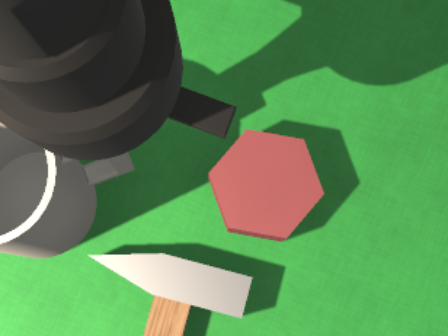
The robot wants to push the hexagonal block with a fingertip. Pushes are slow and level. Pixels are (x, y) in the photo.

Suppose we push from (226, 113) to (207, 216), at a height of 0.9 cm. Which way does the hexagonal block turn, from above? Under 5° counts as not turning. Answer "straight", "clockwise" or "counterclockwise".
counterclockwise
